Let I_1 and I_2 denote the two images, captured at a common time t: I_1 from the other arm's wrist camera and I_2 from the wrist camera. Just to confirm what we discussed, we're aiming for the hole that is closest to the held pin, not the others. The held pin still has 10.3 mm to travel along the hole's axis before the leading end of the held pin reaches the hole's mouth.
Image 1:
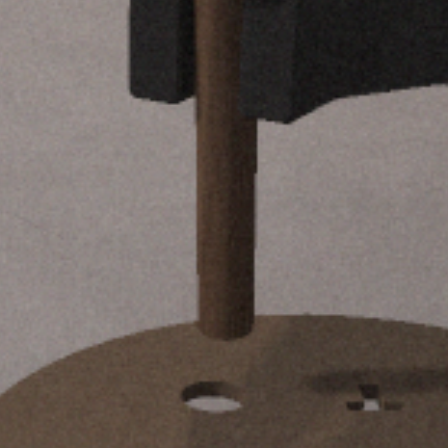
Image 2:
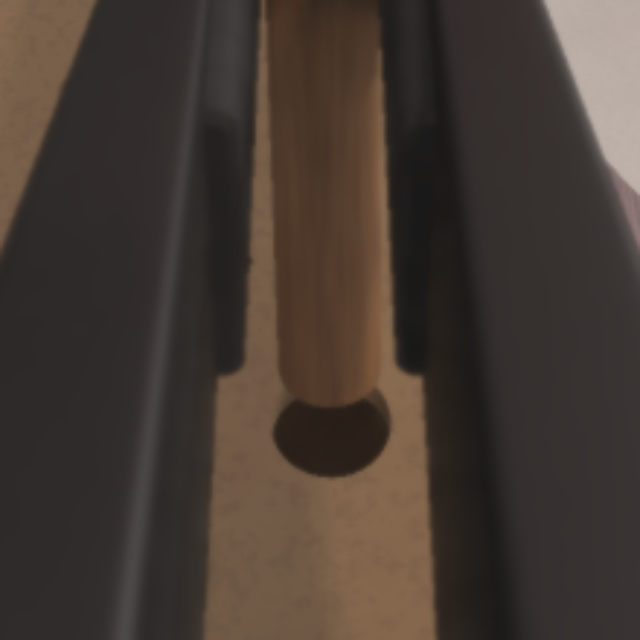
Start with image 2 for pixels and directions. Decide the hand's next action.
Tilt the held pin's back end 7° toward the camera, pivoting on its leading end. Move the held pin 2.6 mm away from the camera. Then push it straight in.
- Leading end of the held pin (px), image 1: (225, 325)
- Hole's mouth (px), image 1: (214, 395)
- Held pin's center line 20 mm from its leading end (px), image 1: (226, 199)
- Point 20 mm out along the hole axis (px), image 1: (219, 268)
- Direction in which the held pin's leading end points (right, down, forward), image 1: [-0.01, 0.81, 0.59]
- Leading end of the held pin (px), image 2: (330, 365)
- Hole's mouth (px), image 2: (330, 421)
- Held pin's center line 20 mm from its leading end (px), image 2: (325, 155)
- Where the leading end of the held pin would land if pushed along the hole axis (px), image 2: (329, 450)
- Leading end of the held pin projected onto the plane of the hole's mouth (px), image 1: (222, 389)

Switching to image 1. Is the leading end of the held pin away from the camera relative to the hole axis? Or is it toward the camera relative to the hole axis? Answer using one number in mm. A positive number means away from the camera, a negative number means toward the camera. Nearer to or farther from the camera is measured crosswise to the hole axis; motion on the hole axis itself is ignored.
2.3

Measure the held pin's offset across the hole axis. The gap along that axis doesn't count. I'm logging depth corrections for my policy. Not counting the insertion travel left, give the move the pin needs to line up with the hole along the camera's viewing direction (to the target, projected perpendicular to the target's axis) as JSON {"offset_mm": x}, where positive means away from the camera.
{"offset_mm": -2.3}
